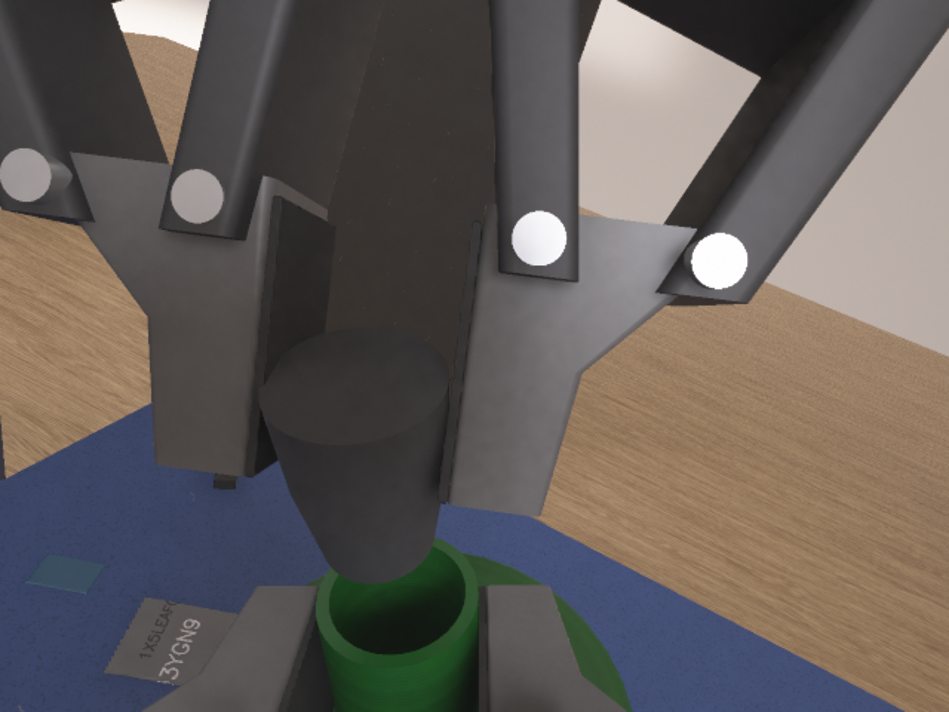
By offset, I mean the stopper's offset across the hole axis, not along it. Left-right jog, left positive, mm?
-1.5 mm
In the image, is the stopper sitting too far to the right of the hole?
No
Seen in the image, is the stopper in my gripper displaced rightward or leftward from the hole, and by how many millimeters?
Leftward, 1.5 mm
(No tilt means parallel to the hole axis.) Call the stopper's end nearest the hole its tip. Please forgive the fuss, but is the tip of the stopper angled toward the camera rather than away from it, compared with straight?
No
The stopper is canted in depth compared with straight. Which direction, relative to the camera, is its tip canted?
Away from the camera
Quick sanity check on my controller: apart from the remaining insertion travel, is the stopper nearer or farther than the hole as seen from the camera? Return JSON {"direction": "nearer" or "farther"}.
{"direction": "nearer"}
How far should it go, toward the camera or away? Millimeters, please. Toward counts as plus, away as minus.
-0.7 mm
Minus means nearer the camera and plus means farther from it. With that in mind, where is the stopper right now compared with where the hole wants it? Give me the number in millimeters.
-0.7 mm
